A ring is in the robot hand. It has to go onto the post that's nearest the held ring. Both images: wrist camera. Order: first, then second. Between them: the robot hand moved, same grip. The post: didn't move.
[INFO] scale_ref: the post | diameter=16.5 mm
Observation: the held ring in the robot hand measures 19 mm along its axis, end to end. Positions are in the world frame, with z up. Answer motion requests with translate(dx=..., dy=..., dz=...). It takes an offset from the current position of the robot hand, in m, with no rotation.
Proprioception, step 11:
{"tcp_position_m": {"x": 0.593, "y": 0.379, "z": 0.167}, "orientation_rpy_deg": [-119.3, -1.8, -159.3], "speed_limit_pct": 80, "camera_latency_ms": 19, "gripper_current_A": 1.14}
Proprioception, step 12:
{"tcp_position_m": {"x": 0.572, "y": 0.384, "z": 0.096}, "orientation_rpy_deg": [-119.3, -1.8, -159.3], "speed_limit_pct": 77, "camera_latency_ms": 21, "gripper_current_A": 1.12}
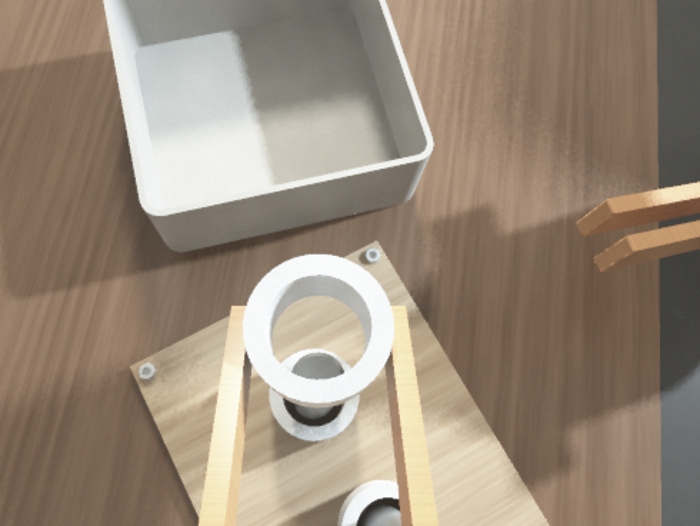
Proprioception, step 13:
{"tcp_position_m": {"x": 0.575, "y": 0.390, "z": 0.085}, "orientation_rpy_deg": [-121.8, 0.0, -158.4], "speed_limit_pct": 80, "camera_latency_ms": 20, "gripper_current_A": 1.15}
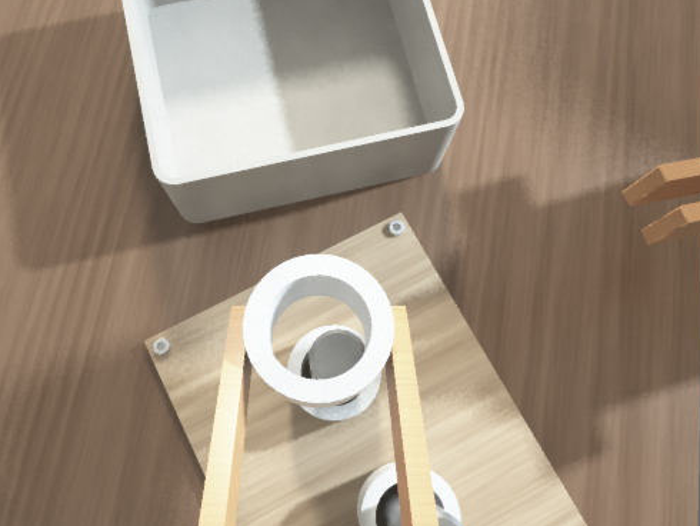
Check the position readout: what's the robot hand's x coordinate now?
0.575 m
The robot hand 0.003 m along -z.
translate(dx=0.000, dy=0.000, dz=-0.003)
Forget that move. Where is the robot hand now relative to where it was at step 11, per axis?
{"x": -0.018, "y": 0.011, "z": -0.082}
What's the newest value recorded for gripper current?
1.15 A
